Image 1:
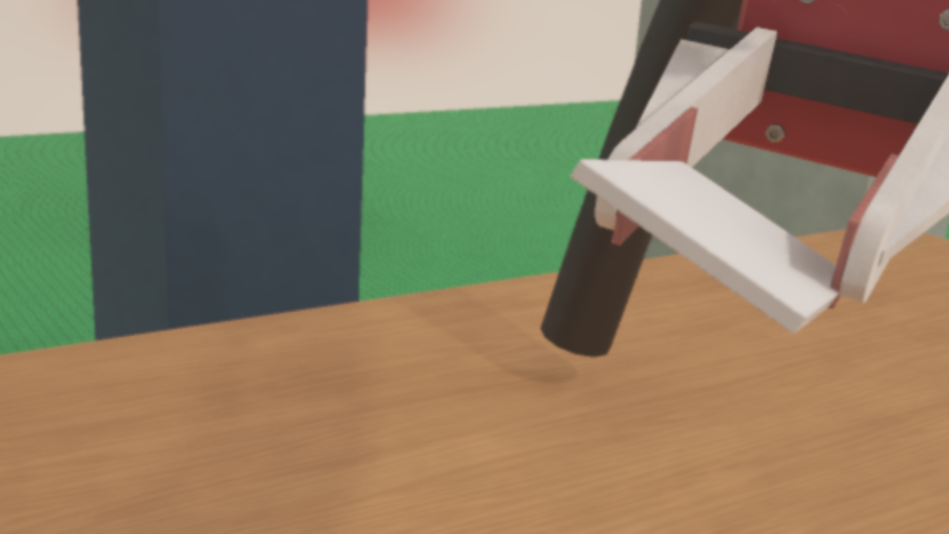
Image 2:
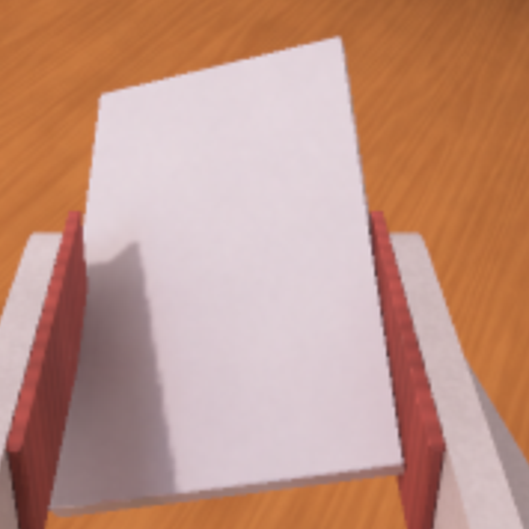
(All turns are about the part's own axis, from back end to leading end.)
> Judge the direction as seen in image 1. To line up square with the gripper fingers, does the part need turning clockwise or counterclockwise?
Counterclockwise

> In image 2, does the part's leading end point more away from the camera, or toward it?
Away

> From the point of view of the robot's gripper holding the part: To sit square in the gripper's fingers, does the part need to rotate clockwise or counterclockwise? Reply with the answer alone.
Clockwise
